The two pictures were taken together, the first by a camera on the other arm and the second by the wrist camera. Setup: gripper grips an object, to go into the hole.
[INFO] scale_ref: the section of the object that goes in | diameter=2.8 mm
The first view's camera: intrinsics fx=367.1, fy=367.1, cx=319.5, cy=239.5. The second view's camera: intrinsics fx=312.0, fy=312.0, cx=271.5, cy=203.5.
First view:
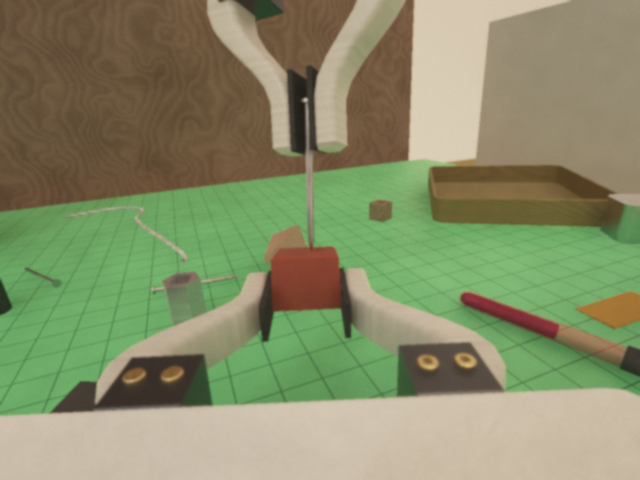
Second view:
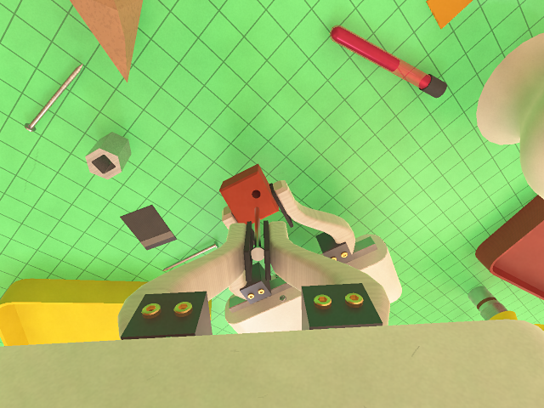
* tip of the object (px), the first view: [311, 251]
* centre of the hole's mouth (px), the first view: [319, 249]
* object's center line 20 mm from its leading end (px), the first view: [310, 198]
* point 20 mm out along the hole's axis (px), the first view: [317, 198]
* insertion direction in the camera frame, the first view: [0.04, 0.99, 0.10]
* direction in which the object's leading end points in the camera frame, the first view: [0.02, 0.99, 0.11]
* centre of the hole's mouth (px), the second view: [256, 194]
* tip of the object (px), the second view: [256, 206]
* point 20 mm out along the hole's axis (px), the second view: [255, 206]
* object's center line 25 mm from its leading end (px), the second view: [257, 224]
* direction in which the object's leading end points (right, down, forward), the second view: [-0.05, -0.34, 0.94]
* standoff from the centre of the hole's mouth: 0 mm
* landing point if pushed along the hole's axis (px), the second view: [256, 206]
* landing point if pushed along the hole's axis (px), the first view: [311, 252]
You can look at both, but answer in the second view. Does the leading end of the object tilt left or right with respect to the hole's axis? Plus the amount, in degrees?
1° left
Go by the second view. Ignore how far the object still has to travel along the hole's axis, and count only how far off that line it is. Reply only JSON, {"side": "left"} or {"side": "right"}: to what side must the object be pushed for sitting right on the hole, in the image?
{"side": "left"}
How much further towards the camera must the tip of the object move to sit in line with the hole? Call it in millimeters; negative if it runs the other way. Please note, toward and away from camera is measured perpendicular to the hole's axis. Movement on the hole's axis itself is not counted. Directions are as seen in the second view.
+7
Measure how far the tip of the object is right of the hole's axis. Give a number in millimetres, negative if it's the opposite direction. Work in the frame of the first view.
-3
